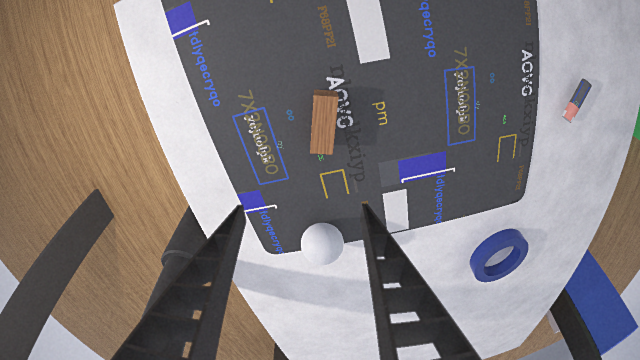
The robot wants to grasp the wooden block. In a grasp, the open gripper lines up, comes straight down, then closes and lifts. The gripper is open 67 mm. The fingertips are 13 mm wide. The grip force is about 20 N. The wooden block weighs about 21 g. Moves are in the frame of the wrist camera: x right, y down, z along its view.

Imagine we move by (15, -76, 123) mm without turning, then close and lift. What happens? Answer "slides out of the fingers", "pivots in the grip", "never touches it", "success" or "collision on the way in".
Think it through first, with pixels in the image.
Open fingertips: (291, 124) and (357, 124)
Their height above the table: 18 mm
Way in: clear.
The fingers overlap it by 5 mm from their tips.
Width at the pads: 23 mm
Once gripped, the pads press on it head-on.
Weight: about 21 g
Center of mass: (323, 122), 0 mm horizontally from the middle of where it's gripped
The pads can hold that.
Answer: success
